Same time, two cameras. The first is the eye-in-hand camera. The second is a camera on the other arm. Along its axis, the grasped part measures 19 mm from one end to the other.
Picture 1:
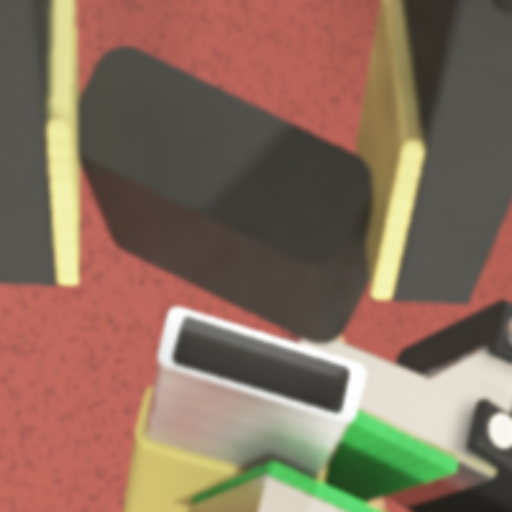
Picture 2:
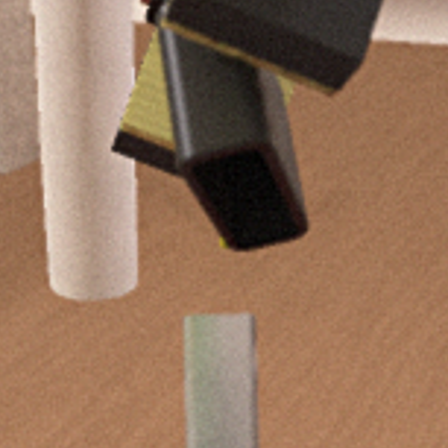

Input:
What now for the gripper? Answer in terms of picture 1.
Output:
Swing the grasped part's back end 11 degrees right and 8 degrees away from the camera, pivoting on its leading end. Turn it 13 degrees counterclockwise, as seen from its back end. Move the grasped part 6.1 mm right and 3.4 mm toward the camera. Then slide it straight on.
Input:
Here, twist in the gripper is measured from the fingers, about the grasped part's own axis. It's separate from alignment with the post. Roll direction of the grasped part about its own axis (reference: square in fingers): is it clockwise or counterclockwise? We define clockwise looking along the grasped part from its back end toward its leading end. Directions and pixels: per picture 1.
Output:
clockwise
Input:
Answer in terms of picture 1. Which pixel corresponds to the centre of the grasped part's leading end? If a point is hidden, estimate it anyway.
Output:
(239, 251)
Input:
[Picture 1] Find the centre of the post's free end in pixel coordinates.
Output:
(263, 365)
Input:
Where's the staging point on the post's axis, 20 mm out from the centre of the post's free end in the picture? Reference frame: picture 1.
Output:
(293, 282)
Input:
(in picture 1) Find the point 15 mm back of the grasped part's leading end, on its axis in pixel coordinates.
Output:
(224, 179)
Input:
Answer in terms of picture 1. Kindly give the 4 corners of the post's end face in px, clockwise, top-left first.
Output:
(171, 305), (366, 367), (352, 423), (156, 363)
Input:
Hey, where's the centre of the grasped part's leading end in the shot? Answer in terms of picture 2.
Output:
(249, 203)
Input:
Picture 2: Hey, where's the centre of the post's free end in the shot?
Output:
(219, 332)
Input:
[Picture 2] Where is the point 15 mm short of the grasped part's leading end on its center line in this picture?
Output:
(229, 91)
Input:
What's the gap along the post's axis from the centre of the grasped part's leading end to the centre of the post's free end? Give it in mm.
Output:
15.7 mm
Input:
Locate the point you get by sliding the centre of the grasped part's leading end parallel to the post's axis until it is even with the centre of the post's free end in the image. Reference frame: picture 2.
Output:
(253, 339)
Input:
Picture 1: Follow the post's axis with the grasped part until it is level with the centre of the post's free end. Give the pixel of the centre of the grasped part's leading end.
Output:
(220, 319)
